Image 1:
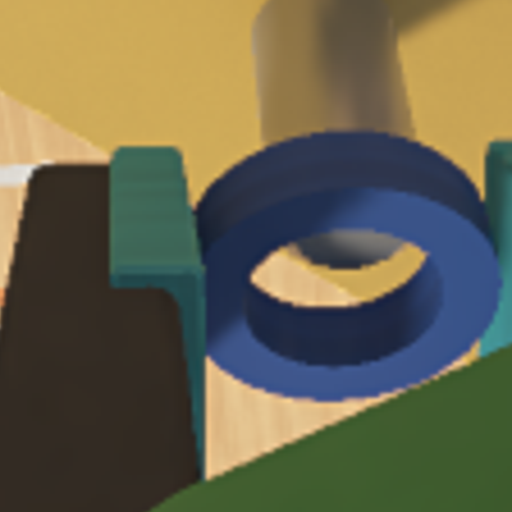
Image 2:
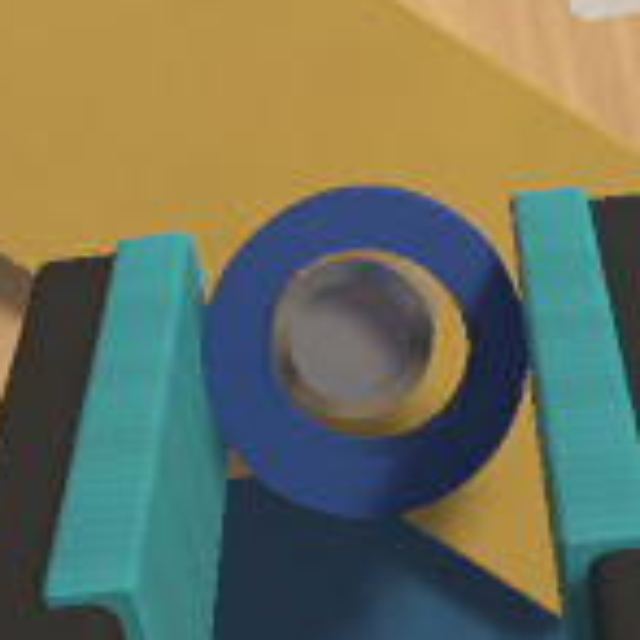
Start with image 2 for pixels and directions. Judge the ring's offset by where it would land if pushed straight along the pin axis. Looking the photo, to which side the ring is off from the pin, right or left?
Right
